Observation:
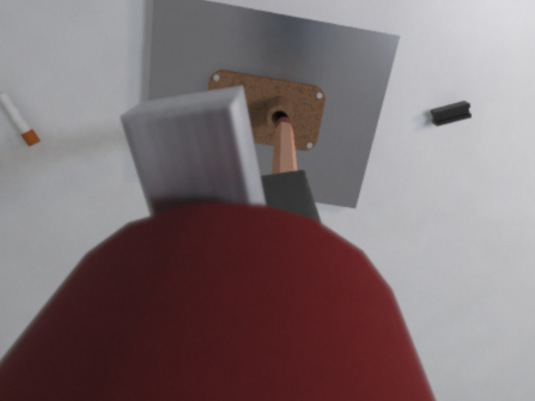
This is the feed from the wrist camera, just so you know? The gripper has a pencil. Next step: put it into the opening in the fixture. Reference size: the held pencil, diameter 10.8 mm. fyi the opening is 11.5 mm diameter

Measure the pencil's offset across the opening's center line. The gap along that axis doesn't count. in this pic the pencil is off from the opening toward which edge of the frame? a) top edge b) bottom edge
a

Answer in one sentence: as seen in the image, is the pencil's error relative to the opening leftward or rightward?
Its error is rightward.

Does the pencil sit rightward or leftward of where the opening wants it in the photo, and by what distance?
Rightward, 2.8 mm

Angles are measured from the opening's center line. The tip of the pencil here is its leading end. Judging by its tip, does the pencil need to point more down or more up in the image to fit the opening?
up

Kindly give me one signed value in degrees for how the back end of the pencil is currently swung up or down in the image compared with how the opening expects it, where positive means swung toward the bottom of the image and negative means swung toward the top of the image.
-3°

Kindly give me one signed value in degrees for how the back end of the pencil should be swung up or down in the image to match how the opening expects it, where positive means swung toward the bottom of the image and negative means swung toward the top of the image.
+3°
